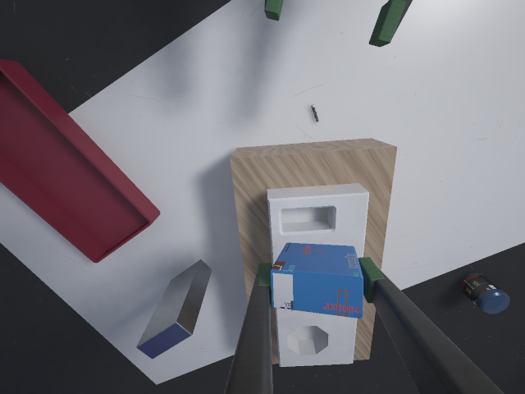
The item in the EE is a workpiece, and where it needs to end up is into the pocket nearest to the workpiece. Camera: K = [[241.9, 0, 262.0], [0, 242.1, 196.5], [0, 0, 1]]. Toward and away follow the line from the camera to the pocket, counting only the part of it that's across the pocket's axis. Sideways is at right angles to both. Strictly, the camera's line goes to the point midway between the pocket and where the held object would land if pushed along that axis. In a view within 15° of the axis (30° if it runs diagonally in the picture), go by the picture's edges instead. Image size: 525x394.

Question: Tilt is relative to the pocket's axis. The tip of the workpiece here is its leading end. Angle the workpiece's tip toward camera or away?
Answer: toward
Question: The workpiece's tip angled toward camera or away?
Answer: away
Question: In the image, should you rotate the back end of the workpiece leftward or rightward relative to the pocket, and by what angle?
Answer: Rightward, 9.8°
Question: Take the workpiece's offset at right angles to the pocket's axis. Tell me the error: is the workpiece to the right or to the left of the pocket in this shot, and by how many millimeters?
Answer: To the left, 1.4 millimeters
